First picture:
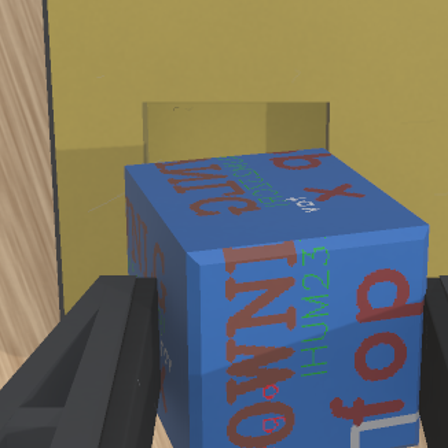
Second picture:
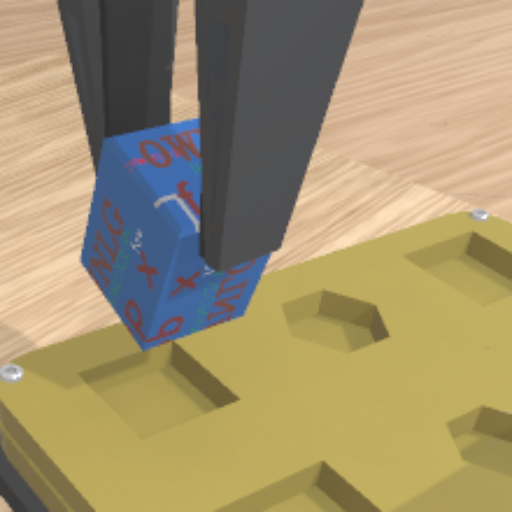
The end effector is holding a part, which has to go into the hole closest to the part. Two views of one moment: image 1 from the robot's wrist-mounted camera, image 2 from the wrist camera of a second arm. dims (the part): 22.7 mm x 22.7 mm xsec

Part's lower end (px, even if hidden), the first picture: (224, 250)
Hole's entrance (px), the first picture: (236, 191)
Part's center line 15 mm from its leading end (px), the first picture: (266, 301)
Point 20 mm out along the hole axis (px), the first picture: (233, 245)
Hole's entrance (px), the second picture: (158, 386)
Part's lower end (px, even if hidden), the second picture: (161, 292)
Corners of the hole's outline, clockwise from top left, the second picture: (76, 373), (172, 339), (240, 399), (141, 439)
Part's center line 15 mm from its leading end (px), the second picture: (180, 231)
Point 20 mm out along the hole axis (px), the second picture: (163, 301)
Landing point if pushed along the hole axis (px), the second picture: (155, 384)
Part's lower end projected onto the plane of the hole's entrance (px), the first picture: (229, 191)
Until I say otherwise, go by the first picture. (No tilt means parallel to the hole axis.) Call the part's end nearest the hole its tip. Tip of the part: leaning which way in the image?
Left
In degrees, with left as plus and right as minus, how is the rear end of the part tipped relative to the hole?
-17.6°
